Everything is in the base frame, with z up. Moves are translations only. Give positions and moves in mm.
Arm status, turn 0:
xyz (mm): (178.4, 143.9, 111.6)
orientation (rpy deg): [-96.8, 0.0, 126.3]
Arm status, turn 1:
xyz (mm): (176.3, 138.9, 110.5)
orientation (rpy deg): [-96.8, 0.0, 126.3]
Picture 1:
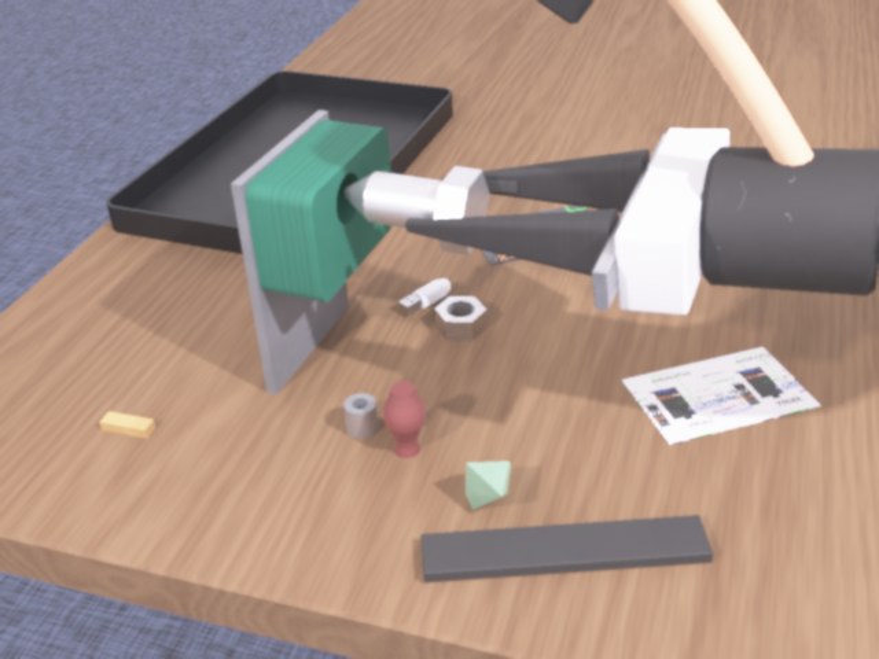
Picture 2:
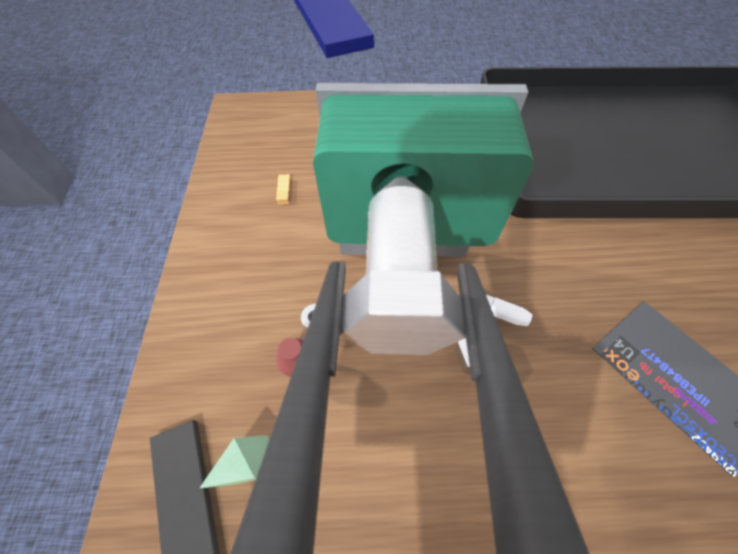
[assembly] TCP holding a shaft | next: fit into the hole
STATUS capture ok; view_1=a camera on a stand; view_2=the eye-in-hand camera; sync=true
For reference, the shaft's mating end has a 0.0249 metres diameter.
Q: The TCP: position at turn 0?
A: (178.4, 143.9, 111.6)
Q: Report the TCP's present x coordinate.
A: 176.3
